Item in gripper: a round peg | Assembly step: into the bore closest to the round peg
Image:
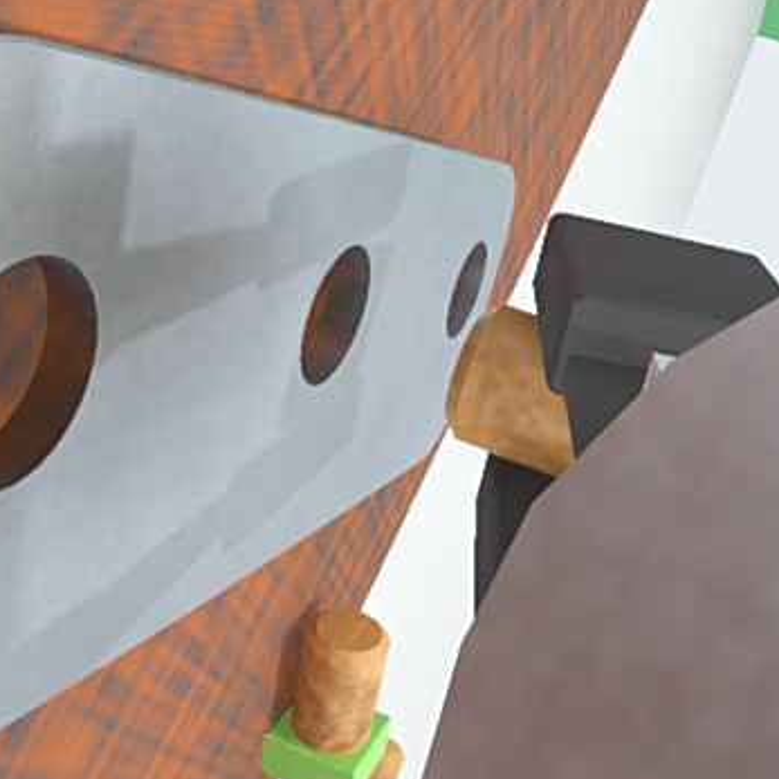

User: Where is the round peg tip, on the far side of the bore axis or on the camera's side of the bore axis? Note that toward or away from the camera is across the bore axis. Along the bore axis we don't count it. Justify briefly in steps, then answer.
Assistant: Tip at (466, 366), bore at (337, 316)
Gap along the axis ≈ 16.7 mm
Pushed straight in, it lands at (340, 321)
Its miss has a component of 4.6 px away from the camera
Scale that way ≈ 2.88 px/mm
Offset = 4.6 / 2.88 = 1.6 mm
Answer: Far side
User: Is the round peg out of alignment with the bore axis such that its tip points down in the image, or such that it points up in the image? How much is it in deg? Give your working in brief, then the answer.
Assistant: Tip at (466, 366)
10 mm back along its center line: (546, 395)
If it were straight, that would be at (546, 394)
The difference has a component of 0.8 px down in the image
At about 8.63 px/mm, that's 0.8 / 8.63 = 0.1 mm
Its rear end leans asin(0.1 / 10) = 1° that way, so its tip points up in the image
Answer: 1° up
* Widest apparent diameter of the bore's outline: 148 px
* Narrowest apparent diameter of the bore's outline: 52 px
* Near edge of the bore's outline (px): (310, 306)
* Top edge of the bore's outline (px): (362, 246)
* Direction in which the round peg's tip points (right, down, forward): [-0.93, -0.31, 0.20]
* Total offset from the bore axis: 1.7 mm
